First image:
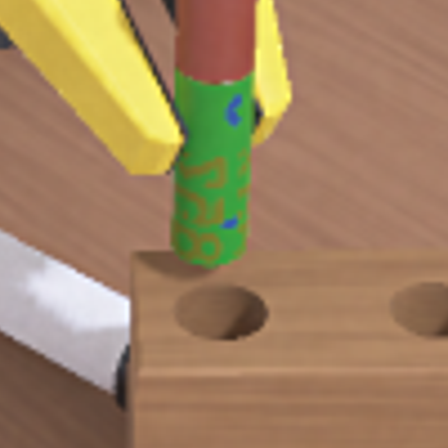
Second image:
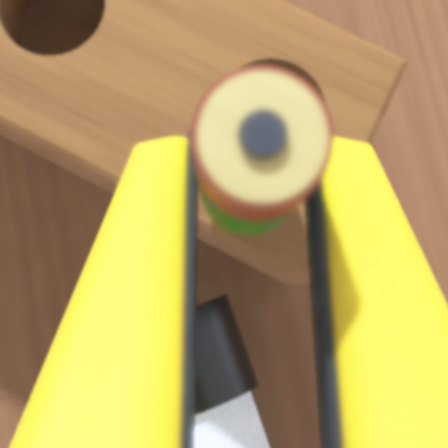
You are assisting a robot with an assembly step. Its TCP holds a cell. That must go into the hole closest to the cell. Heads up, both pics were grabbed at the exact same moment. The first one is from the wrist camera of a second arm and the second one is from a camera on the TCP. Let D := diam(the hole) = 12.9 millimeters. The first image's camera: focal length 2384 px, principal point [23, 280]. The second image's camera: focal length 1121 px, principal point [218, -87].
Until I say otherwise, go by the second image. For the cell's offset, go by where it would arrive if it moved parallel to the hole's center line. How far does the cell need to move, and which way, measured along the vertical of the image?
9 mm toward the top
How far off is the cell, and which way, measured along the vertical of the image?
9 mm toward the bottom
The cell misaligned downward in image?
Yes
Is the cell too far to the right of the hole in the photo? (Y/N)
N
